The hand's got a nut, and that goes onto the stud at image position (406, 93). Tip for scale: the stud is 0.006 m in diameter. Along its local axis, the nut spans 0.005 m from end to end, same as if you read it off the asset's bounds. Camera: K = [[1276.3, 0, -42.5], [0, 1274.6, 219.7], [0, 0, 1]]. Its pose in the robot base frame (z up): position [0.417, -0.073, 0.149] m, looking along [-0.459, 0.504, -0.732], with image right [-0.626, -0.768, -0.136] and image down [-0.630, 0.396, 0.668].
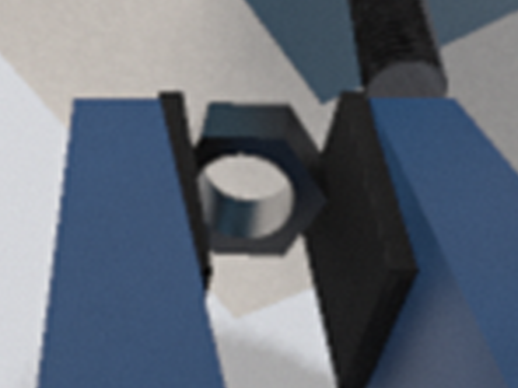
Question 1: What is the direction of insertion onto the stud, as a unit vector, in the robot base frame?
[0.00, 0.00, -1.00]
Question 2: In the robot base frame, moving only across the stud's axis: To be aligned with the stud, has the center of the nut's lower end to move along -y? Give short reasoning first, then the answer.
Move right ≈ 11.3 mm, along [-0.39, -0.92, 0.00]
Move to the far side ≈ 0.5 mm, along [-0.92, 0.39, 0.00]
y: 11.3 × -0.92 + 0.5 × 0.39 = -10.2 mm
Answer: Yes
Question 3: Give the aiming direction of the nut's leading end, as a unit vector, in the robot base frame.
[-0.19, -0.03, -0.98]
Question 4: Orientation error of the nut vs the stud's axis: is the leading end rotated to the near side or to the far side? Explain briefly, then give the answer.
Leading end at [249, 159]
10 mm back along its center line: [235, 238]
If it were straight, that would be at [254, 256]
The difference has a component of 18.3 px to the near side
At about 11.21 px/mm, that's 18.3 / 11.21 = 1.6 mm
Its tail end leans asin(1.6 / 10) = 9° that way, so its leading end points to the far side
Answer: Far side
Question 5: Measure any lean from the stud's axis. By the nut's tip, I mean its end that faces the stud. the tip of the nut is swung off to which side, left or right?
right
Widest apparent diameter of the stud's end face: 85 px
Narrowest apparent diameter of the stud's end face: 63 px
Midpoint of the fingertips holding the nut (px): [243, 157]
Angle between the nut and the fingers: 22°
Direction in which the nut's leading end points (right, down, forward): [0.27, -0.55, 0.79]
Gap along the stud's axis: 5.8 mm
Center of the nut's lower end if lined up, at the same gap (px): [416, 143]
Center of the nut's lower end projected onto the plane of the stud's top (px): [246, 110]
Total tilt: 11°
